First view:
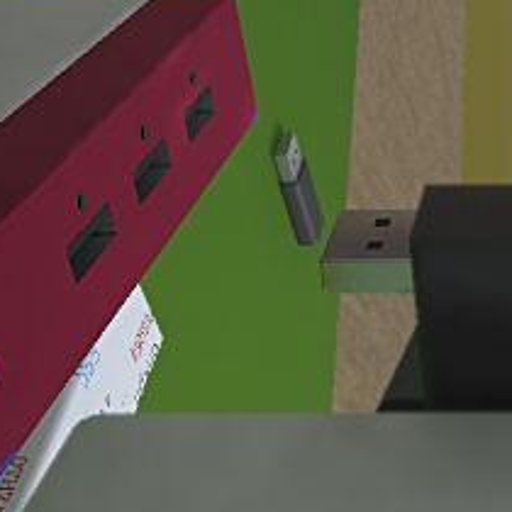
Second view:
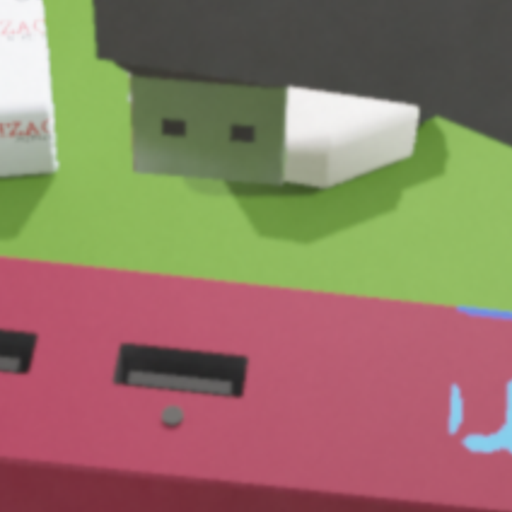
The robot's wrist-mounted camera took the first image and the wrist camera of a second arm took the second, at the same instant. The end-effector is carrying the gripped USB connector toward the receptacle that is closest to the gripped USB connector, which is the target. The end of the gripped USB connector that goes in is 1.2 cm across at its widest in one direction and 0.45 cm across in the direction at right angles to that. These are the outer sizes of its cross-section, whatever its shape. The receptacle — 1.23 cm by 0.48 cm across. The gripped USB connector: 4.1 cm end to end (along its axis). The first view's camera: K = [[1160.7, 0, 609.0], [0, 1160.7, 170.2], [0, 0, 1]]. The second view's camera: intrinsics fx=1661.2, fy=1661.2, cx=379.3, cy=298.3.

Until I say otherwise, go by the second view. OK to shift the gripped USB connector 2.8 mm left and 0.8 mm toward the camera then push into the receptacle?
Not yet. Swing the gripped USB connector's tail end 3° toward the camera, pivoting on its tip. Roll it 2° clockwise, as seen from its tail end. Then make that move, and slide it straight in.

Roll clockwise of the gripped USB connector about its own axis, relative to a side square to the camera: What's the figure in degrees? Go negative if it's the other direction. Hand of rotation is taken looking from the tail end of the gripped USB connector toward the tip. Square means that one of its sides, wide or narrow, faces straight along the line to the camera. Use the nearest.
5
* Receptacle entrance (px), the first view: (92, 241)
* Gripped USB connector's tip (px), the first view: (332, 250)
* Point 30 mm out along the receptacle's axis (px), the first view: (340, 230)
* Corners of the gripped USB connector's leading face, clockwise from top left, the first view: (340, 208), (344, 240), (323, 294), (318, 261)
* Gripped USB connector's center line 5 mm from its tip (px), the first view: (374, 250)
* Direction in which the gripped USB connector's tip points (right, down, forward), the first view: [-1.00, 0.00, 0.00]
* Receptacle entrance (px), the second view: (181, 370)
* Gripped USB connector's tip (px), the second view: (210, 160)
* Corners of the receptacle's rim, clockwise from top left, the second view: (120, 341), (249, 356), (243, 398), (111, 384)
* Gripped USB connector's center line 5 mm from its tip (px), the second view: (211, 116)
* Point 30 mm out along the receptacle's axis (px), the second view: (175, 162)
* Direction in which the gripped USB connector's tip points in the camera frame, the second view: [-0.08, 0.63, 0.78]
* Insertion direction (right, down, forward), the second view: [-0.08, 0.58, 0.81]
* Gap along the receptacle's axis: 29.3 mm
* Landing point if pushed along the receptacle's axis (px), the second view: (210, 362)
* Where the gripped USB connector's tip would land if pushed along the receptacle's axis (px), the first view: (86, 261)

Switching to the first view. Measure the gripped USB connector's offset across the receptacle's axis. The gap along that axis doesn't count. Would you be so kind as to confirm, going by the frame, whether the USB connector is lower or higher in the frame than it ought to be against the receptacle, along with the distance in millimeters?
Lower, 2.3 mm

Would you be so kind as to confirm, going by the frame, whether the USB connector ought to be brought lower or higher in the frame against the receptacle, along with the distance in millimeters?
Higher, 2.3 mm
